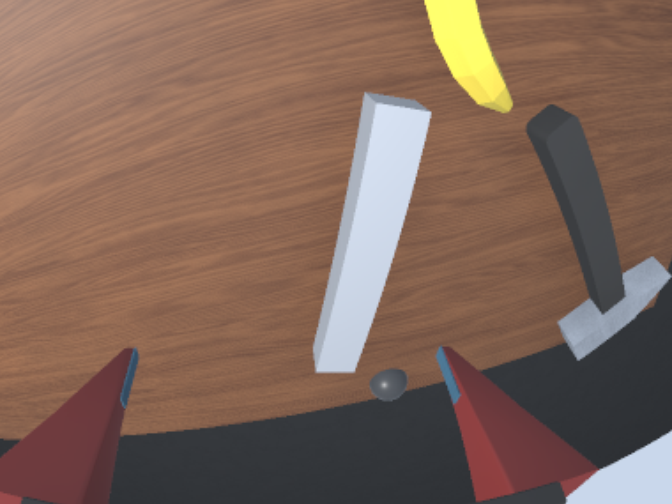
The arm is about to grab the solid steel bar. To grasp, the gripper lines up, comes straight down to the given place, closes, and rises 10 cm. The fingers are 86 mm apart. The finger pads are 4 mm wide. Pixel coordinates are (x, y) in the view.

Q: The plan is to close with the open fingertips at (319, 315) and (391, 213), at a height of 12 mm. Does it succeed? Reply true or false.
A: false
